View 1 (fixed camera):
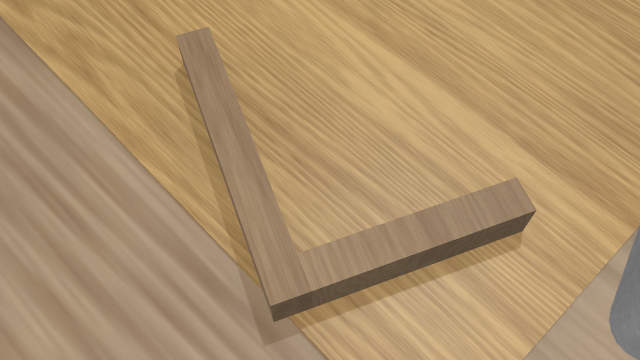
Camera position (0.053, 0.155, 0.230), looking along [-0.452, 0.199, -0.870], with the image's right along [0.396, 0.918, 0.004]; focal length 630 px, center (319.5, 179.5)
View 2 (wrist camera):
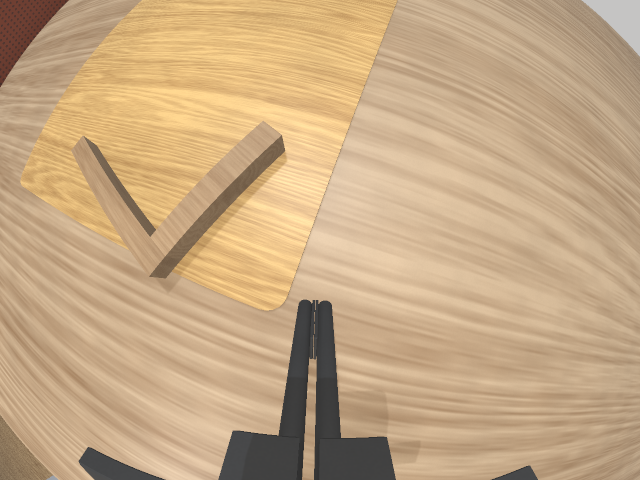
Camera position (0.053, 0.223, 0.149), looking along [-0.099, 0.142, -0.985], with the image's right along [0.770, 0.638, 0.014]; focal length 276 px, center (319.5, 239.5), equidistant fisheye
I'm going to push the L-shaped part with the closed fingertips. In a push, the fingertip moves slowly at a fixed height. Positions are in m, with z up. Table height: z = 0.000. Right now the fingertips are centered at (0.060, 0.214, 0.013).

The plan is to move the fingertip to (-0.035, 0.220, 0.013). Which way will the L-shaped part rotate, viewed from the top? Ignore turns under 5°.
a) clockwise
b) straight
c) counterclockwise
c

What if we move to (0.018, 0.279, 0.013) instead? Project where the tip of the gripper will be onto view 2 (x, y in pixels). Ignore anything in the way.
(332, 162)

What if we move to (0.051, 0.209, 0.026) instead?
(291, 308)

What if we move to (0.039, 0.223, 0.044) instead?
(287, 261)
